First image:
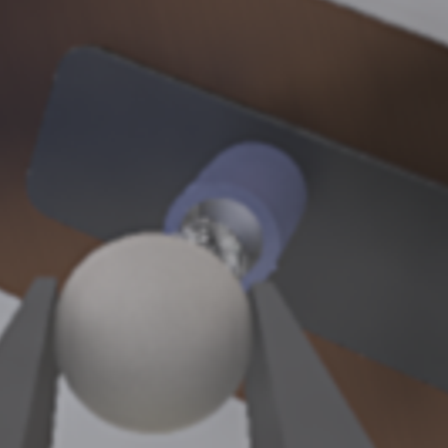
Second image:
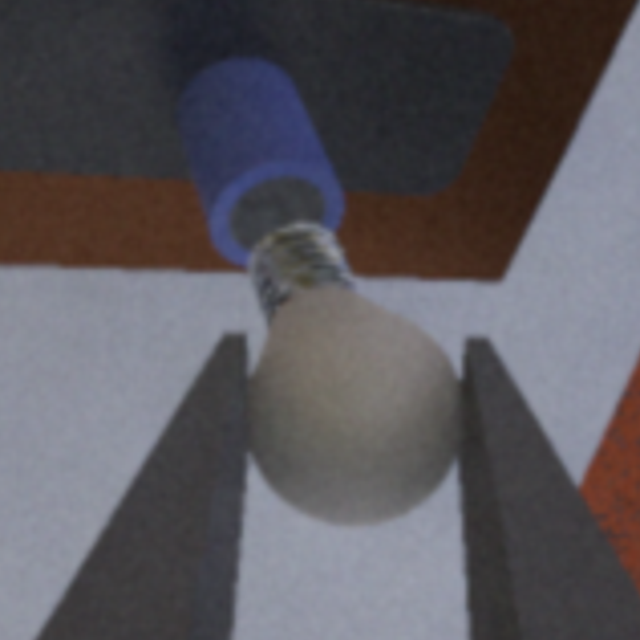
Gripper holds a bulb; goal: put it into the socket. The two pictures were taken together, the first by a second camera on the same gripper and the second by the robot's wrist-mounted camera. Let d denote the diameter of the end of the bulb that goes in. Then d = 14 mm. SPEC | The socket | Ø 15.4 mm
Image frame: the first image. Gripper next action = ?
It's lined up and straight, so slide it straight in.
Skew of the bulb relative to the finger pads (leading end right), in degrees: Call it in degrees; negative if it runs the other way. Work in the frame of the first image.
17
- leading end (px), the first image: (207, 257)
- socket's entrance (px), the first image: (220, 239)
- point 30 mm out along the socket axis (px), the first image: (173, 304)
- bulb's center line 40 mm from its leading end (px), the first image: (132, 362)
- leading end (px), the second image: (292, 257)
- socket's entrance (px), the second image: (277, 216)
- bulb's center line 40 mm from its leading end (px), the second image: (375, 471)
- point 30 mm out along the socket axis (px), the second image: (332, 359)
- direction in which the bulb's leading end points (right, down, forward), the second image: [-0.28, -0.67, 0.68]
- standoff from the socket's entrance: 0.92 cm
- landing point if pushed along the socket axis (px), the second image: (277, 216)
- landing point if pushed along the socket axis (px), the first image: (220, 239)
